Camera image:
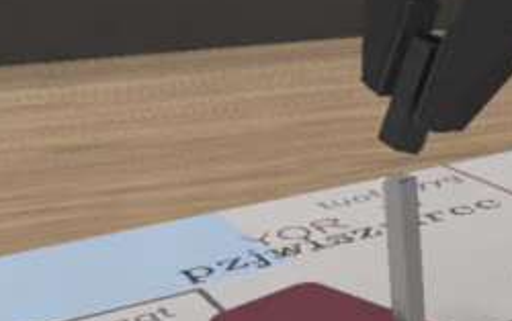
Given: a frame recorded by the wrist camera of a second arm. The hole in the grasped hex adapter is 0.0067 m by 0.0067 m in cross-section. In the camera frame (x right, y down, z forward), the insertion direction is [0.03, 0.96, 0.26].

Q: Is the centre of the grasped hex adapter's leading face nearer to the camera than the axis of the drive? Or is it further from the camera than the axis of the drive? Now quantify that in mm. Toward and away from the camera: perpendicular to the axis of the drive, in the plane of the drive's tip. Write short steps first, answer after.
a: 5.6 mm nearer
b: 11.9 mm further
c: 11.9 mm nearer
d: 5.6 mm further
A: Bottom at (400, 143), drive at (399, 176)
Gap along the axis ≈ 7.0 mm
Pushed straight on, it lands at (401, 170)
Its miss has a component of 6.1 px further from the camera
Scale that way ≈ 1.08 px/mm
Offset = 6.1 / 1.08 = 5.6 mm
So: d
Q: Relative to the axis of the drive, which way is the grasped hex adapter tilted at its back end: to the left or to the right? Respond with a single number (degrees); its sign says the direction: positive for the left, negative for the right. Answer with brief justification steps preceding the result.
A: Bottom at (400, 143)
20 mm back along its center line: (426, 72)
If it were straight, that would be at (395, 65)
The difference has a component of 29.9 px to the right
At about 4.06 px/mm, that's 29.9 / 4.06 = 7.4 mm
Its back end leans asin(7.4 / 20) = 22° that way, so its bottom points to the left
So: -22
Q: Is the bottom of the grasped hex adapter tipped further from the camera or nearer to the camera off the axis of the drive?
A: further
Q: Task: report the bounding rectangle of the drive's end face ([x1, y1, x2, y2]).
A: [384, 172, 415, 180]
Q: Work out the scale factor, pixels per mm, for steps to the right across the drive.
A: 4.0
